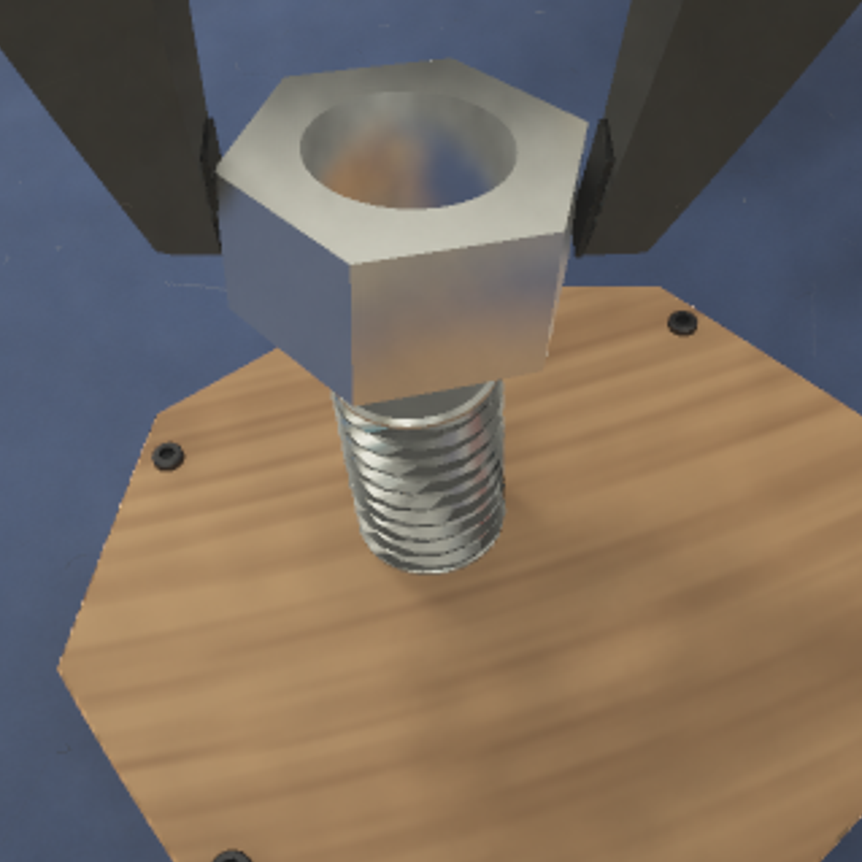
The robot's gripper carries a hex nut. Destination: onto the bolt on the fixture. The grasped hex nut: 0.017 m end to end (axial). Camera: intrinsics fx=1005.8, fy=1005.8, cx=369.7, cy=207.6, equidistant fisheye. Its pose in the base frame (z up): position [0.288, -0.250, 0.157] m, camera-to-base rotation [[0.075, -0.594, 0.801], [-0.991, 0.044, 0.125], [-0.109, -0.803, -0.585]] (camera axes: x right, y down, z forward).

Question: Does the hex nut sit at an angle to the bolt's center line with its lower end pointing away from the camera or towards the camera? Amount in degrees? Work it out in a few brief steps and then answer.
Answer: Lower end at (405, 282)
10 mm back along its center line: (407, 205)
If it were straight, that would be at (396, 205)
The difference has a component of 0.3 px towards the camera
At about 5.98 px/mm, that's 0.3 / 5.98 = 0.1 mm
Its top leans asin(0.1 / 10) = 1° that way, so its lower end points away from the camera
Answer: 1° away

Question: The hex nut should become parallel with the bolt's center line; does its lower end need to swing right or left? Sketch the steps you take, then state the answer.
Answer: Lower end at (405, 282)
10 mm back along its center line: (407, 205)
If it were straight, that would be at (396, 205)
The difference has a component of 11.1 px right
At about 10.19 px/mm, that's 11.1 / 10.19 = 1.1 mm
Its top leans asin(1.1 / 10) = 6° that way, so its lower end points left
Answer: right

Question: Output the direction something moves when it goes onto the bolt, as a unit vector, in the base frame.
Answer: [0.00, 0.00, -1.00]

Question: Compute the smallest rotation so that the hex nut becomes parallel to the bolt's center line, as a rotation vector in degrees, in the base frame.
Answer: [-6, 0, 0]

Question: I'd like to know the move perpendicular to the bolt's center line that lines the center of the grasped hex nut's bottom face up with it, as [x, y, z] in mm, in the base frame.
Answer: [0.2, 0.0, 0.0]
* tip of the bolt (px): (414, 358)
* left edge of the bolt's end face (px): (333, 367)
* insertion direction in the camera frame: [0.11, 0.80, 0.59]
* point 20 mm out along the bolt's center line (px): (397, 215)
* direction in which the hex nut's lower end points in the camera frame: [0.00, 0.81, 0.59]
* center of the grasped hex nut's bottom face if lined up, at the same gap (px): (405, 281)
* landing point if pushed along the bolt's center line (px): (414, 360)
